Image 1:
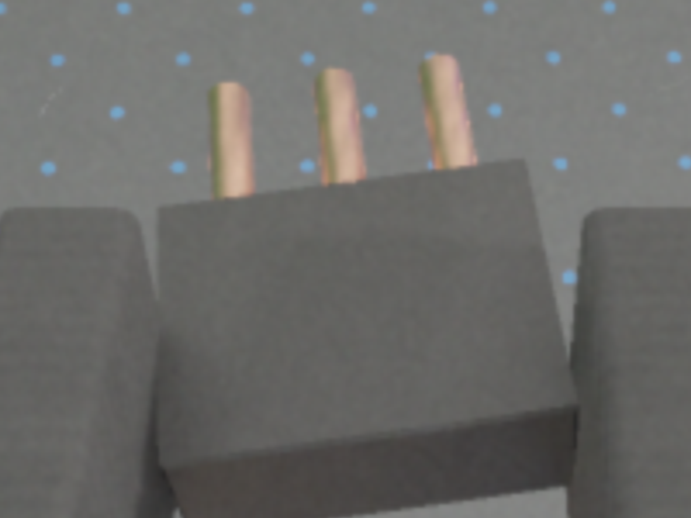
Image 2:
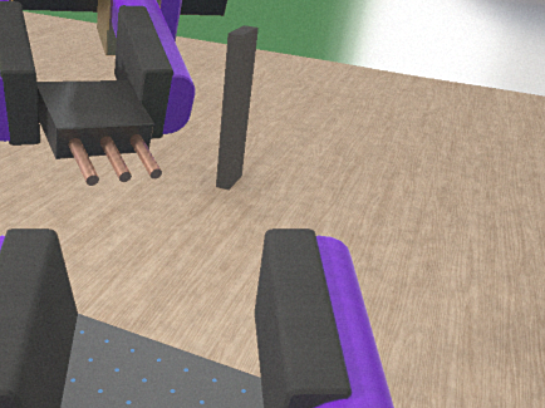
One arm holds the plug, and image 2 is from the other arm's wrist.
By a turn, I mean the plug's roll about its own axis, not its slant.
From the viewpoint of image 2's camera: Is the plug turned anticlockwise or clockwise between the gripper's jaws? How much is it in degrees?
Clockwise, 4°

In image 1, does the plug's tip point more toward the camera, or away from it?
Away
